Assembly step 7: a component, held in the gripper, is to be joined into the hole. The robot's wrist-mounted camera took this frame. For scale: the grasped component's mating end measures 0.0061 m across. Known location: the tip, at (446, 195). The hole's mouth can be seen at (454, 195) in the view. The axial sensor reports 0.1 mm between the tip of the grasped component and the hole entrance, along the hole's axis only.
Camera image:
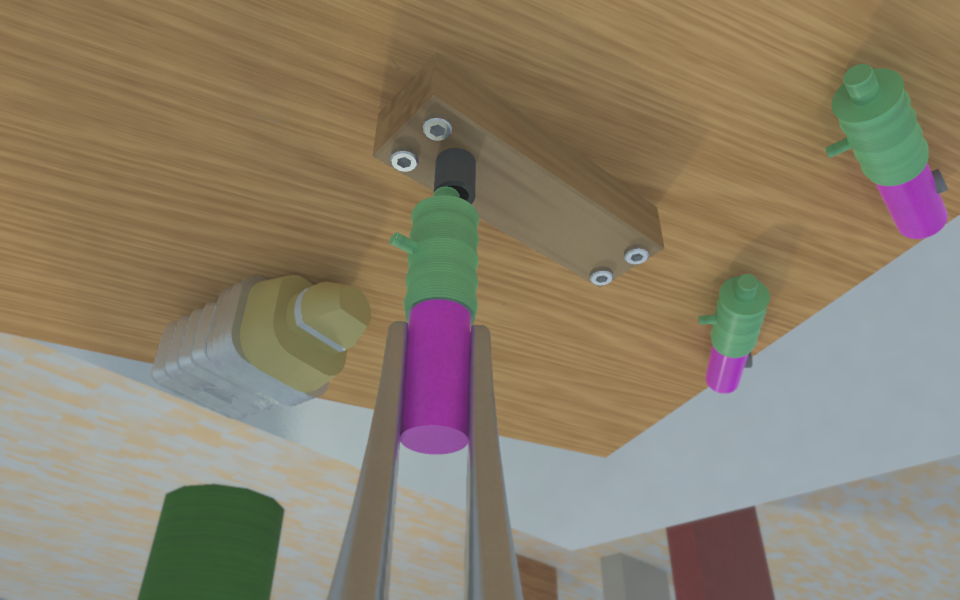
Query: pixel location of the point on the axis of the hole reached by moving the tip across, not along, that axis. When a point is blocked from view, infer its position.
(454, 196)
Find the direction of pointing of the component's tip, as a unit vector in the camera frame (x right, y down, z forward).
[0.01, -0.81, 0.59]
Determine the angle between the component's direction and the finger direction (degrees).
0 deg
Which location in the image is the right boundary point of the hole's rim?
(468, 196)
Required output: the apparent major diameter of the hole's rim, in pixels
29 px
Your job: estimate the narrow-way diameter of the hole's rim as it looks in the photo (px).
20 px
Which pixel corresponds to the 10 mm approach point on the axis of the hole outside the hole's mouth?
(453, 228)
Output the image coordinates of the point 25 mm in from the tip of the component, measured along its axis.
(442, 282)
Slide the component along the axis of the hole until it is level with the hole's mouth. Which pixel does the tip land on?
(446, 195)
